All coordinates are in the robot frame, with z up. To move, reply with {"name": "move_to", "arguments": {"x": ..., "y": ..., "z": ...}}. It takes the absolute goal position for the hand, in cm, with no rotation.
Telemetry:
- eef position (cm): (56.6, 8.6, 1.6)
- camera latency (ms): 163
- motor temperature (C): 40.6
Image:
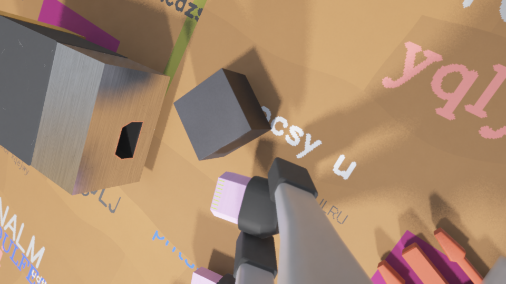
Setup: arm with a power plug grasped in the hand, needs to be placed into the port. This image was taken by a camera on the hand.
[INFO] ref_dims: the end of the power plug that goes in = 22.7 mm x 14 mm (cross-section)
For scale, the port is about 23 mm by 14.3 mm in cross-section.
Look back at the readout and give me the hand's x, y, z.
(56.6, 8.6, 1.6)
